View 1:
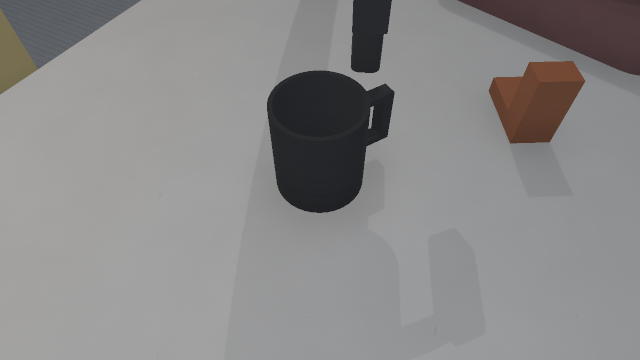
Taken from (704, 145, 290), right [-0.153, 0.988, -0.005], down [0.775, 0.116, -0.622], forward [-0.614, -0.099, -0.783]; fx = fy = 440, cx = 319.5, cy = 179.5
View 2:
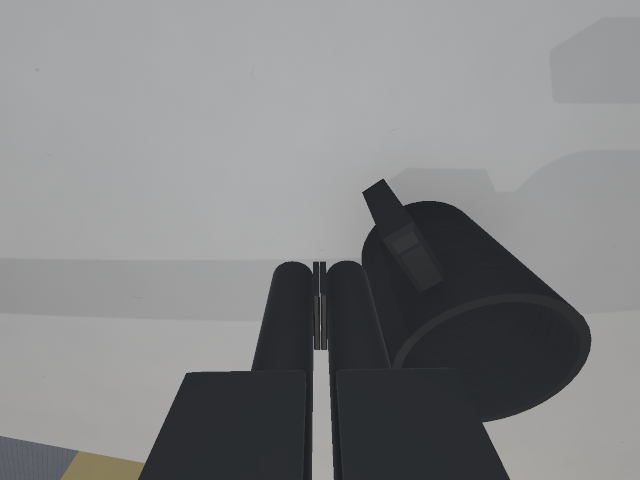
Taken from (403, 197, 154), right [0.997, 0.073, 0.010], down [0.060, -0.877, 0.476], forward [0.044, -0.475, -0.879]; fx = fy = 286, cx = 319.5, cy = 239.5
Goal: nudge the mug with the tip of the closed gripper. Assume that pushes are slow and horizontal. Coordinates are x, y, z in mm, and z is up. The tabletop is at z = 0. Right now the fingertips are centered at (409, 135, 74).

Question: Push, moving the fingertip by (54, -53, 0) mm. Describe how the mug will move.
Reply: It slides, and turns counterclockwise by about 55° (seen from above).

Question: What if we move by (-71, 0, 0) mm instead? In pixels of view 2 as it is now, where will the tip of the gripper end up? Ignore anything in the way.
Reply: (112, 277)

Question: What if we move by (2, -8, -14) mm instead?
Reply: (323, 282)

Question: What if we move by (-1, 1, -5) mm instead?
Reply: (318, 277)

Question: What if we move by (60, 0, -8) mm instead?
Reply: (477, 284)

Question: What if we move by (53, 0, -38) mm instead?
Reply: (431, 244)

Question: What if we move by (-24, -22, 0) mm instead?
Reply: (254, 330)

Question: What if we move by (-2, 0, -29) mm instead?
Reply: (314, 246)

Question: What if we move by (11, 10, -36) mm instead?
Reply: (346, 221)
